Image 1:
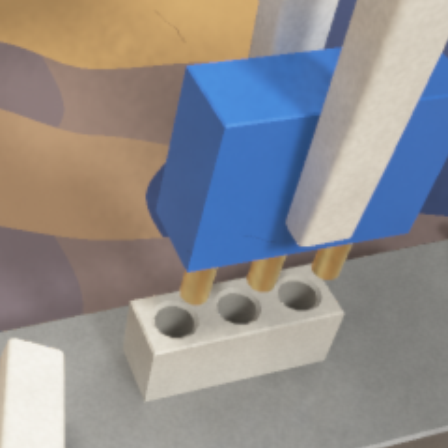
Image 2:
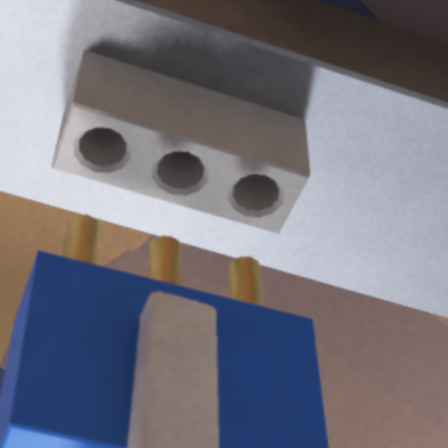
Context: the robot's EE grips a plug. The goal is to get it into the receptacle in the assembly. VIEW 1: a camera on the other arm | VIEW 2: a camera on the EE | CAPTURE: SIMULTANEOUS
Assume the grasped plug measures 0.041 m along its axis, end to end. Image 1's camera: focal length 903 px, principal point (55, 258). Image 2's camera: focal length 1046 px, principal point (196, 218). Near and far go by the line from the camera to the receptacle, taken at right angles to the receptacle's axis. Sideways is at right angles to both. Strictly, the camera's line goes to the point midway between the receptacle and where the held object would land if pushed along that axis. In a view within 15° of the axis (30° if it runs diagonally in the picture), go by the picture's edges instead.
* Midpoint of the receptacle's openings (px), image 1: (237, 305)
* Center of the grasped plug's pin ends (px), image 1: (260, 281)
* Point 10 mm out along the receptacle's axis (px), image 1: (248, 269)
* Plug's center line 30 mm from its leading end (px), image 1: (310, 142)
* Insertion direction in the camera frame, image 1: [-0.03, 0.67, 0.74]
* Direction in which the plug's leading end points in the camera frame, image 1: [-0.07, 0.67, 0.74]
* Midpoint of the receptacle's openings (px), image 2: (180, 173)
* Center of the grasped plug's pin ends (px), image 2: (165, 247)
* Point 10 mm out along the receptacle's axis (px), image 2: (177, 216)
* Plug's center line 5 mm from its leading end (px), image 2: (164, 272)
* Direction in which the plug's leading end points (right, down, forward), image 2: [0.00, -0.65, 0.76]
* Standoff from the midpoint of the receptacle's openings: 12 mm
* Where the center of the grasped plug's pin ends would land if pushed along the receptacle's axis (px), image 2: (169, 195)
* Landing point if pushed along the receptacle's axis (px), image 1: (247, 325)
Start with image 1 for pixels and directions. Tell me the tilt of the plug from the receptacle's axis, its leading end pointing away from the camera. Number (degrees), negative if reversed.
-1
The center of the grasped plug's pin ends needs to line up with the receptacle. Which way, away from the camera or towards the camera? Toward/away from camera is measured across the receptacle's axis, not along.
Away
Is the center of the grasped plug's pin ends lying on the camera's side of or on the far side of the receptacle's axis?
Camera's side
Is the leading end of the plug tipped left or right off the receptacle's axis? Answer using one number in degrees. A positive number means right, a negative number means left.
-2
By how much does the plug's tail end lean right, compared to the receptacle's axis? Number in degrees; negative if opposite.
2
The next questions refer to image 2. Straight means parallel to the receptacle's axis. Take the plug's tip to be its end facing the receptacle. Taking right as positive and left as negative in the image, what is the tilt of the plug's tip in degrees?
-2°
